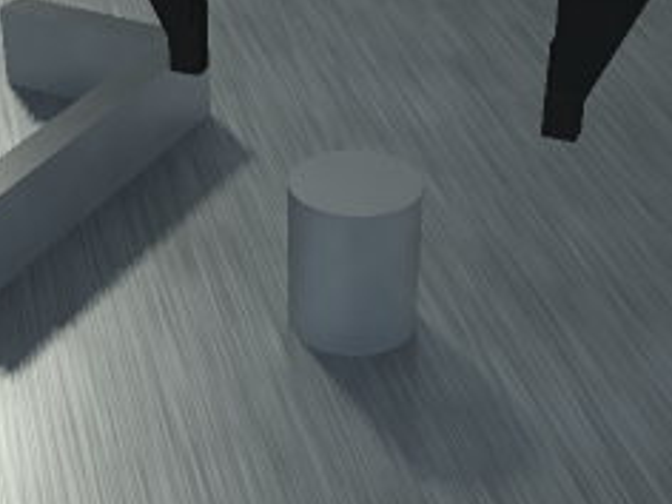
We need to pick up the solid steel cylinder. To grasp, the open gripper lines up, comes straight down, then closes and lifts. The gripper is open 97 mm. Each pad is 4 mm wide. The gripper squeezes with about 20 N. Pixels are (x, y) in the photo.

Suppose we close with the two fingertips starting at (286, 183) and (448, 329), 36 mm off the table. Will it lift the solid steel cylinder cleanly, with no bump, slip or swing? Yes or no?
Yes
